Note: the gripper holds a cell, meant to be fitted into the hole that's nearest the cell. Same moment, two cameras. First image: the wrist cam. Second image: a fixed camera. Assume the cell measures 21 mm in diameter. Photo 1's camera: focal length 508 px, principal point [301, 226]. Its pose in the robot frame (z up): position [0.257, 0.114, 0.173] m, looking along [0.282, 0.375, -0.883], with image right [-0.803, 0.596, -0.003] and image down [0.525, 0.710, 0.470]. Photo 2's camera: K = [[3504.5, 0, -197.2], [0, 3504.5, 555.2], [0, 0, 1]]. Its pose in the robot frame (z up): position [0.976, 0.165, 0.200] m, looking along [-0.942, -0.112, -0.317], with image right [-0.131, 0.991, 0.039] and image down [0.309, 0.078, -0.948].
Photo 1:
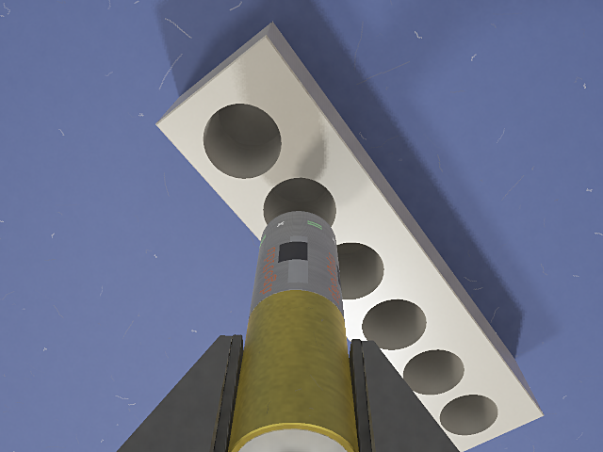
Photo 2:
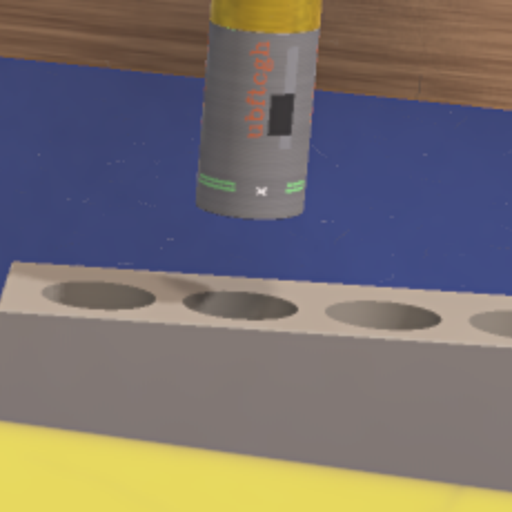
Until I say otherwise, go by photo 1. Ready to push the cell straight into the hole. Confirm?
Yes. It's lined up and straight, so slide it straight in.
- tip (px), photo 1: [298, 244]
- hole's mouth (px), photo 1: [299, 211]
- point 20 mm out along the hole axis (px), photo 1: [299, 243]
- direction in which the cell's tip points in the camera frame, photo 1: [0.01, -0.48, 0.88]
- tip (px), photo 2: [249, 208]
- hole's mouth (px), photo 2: [240, 305]
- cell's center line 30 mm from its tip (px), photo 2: [261, 55]
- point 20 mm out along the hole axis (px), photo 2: [248, 205]
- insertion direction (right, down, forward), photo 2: [-0.04, 0.95, 0.32]
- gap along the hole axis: 20 mm
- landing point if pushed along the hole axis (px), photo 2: [241, 305]
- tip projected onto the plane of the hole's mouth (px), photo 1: [299, 212]
